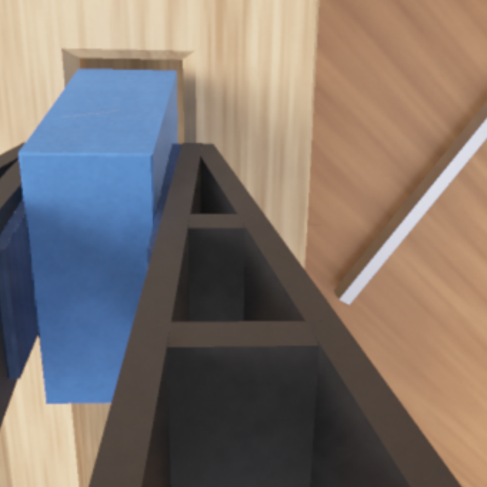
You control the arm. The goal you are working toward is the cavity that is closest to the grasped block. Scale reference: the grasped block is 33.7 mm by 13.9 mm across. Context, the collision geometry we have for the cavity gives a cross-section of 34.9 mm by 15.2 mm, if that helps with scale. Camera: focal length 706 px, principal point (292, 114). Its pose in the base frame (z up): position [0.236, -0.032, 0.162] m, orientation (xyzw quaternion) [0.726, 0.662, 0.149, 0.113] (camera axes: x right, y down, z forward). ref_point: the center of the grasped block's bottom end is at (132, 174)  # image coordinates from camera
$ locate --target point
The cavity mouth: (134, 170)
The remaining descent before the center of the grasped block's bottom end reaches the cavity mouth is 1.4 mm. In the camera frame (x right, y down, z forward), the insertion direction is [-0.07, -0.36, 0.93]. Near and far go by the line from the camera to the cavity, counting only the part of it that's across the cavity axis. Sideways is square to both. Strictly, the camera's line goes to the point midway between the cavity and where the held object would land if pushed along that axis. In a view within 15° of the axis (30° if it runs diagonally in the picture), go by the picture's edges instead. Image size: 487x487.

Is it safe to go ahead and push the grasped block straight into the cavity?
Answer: Yes. It's lined up and straight, so slide it straight in.
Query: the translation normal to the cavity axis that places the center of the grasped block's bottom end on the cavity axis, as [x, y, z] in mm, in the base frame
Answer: [0.0, 0.0, 0.0]
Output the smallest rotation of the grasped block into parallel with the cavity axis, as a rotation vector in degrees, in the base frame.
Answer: [0, 0, 0]
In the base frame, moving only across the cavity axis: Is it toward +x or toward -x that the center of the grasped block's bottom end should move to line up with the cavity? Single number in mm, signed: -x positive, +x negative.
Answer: 0.0
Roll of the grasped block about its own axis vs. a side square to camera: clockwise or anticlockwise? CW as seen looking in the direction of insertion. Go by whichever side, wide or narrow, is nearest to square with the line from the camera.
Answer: Anticlockwise
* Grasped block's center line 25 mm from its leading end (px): (102, 266)
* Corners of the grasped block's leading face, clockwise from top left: (78, 68), (176, 70), (180, 268), (93, 268)
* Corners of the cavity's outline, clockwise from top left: (76, 61), (181, 63), (185, 267), (91, 267)
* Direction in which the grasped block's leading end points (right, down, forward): [-0.07, -0.36, 0.93]
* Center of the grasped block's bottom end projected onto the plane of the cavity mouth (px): (134, 170)
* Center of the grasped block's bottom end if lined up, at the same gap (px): (133, 174)
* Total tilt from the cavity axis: 0 deg
